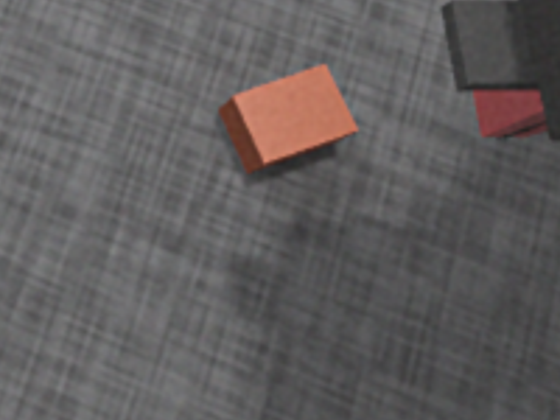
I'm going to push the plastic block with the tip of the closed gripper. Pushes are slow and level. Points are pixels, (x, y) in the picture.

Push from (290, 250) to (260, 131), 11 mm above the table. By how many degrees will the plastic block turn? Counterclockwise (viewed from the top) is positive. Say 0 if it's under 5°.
-36

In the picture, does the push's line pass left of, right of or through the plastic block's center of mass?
Left of it

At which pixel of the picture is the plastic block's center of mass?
(285, 119)
